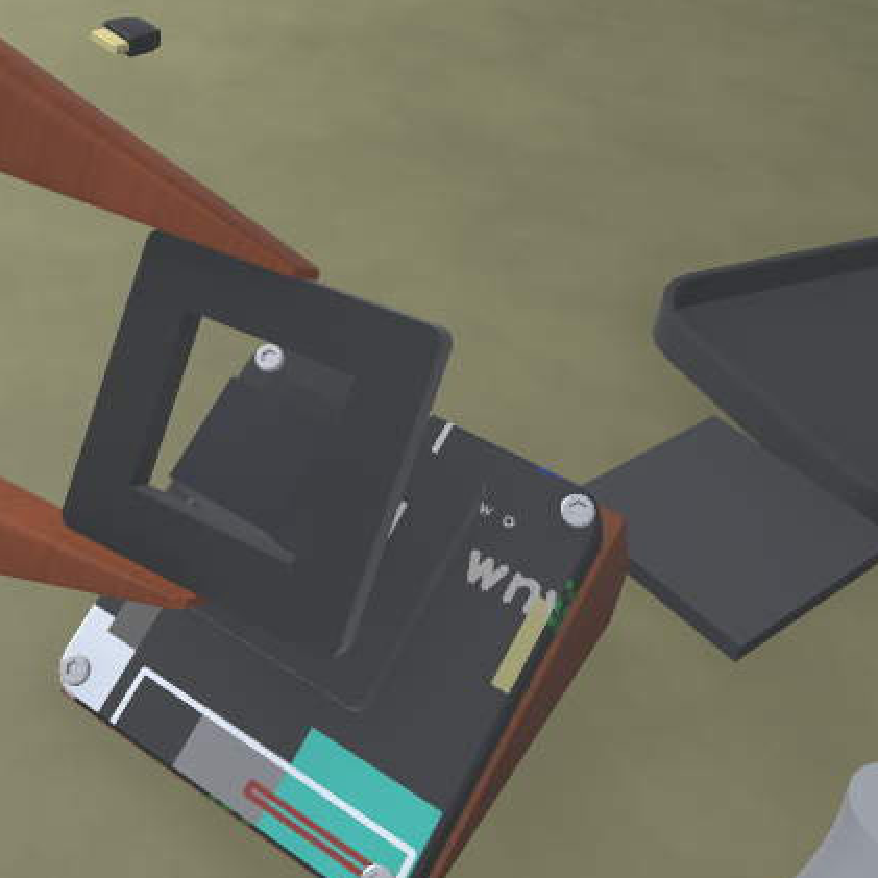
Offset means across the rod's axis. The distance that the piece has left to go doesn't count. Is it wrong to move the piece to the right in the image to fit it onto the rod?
Yes

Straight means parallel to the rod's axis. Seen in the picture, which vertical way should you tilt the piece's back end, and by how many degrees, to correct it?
Up, 21°

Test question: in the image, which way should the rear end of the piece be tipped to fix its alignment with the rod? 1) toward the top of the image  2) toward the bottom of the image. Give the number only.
1

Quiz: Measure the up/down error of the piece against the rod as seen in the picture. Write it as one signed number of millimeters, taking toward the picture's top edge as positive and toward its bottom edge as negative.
-3.7 mm

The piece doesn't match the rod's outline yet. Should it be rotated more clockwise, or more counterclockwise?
It should be rotated more clockwise.

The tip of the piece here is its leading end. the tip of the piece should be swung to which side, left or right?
left

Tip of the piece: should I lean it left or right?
Left.
